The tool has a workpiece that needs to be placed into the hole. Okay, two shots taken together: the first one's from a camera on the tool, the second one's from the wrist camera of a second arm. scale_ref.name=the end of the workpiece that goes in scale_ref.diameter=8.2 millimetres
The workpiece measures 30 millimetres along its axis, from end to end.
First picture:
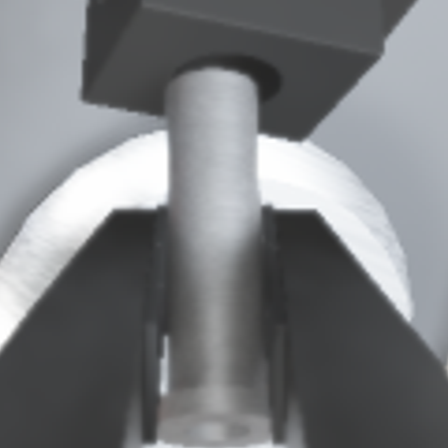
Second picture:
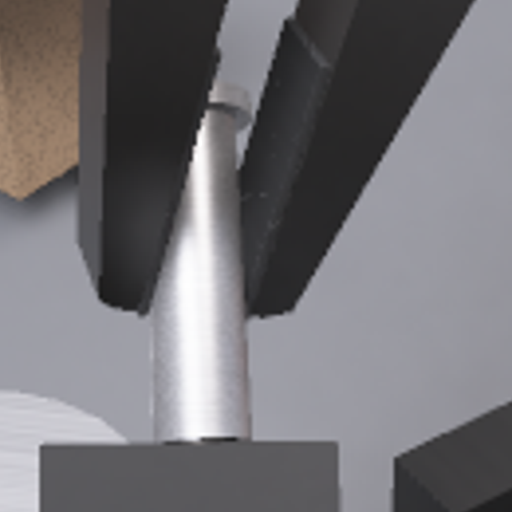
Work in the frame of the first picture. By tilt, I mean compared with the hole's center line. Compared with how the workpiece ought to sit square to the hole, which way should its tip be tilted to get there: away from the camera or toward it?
Away from the camera
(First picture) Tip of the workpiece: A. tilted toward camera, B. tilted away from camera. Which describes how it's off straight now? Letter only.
A
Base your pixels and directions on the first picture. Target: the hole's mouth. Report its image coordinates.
[226, 82]
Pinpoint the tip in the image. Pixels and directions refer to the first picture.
[211, 90]
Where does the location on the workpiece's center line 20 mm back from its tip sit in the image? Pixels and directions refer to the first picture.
[215, 305]
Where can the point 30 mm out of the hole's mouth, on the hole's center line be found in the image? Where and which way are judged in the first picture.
[227, 414]
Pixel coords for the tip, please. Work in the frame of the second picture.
[203, 443]
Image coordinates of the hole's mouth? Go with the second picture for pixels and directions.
[188, 451]
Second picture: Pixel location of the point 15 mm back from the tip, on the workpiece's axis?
[195, 268]
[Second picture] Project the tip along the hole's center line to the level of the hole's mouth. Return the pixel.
[203, 452]
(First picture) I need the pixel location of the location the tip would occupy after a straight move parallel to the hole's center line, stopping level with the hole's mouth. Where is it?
[211, 84]
